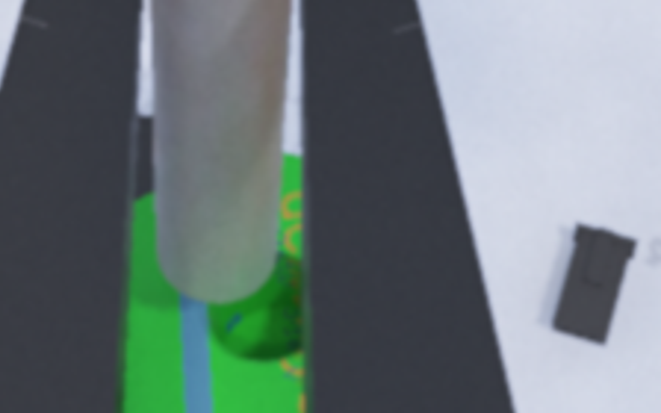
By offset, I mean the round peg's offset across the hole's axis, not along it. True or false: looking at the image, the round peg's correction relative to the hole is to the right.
True
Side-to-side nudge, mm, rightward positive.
3.9 mm
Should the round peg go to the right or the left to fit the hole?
It should go to the right.
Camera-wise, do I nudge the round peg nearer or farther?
nearer
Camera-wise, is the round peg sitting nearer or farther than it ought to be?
farther
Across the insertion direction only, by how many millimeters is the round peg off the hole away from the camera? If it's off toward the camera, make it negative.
+1.4 mm
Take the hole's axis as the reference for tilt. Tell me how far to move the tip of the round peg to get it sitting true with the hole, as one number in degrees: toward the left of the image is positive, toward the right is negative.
-7.3°
